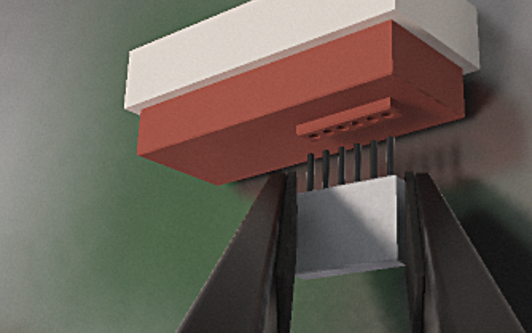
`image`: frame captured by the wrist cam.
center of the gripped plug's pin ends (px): [349, 146]
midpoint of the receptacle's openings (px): [349, 126]
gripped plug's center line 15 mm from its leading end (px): [349, 221]
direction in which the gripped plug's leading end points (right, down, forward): [0.00, -0.92, 0.40]
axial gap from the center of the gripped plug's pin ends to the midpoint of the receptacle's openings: 4.3 mm
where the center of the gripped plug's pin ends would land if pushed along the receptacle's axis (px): [349, 125]
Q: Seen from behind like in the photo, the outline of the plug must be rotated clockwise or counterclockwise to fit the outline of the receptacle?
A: counterclockwise
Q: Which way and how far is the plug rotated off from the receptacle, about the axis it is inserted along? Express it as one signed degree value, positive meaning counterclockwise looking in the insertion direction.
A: -7°
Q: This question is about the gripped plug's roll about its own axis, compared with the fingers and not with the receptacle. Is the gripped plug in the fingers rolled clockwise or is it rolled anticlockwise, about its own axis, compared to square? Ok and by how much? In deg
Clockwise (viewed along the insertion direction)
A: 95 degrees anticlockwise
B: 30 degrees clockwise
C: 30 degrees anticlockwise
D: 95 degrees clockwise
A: C
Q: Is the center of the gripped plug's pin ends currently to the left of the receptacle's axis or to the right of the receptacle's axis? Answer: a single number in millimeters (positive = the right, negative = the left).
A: 0.0
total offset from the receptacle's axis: 0.1 mm
